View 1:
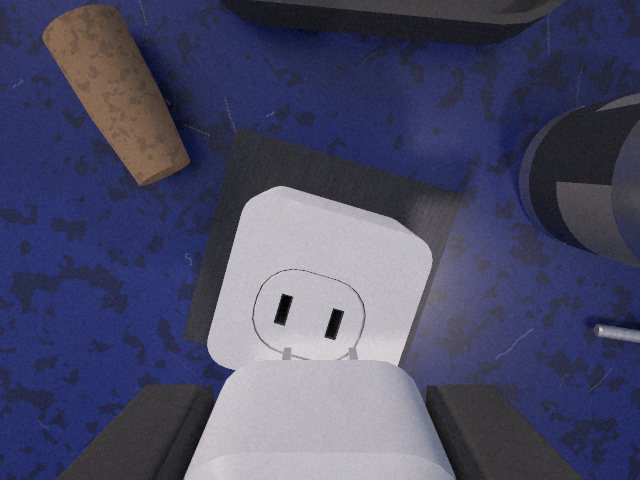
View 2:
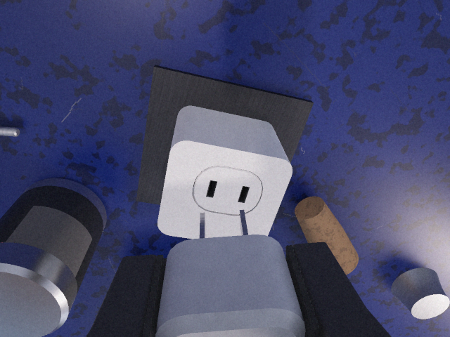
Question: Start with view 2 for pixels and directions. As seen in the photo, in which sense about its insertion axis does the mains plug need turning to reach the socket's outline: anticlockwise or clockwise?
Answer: clockwise
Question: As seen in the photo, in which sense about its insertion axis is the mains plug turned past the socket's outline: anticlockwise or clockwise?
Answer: anticlockwise
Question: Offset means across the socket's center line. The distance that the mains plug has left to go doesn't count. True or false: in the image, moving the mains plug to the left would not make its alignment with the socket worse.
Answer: False
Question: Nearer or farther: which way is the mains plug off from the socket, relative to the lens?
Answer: Nearer
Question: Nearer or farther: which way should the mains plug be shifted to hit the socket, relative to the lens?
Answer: Farther
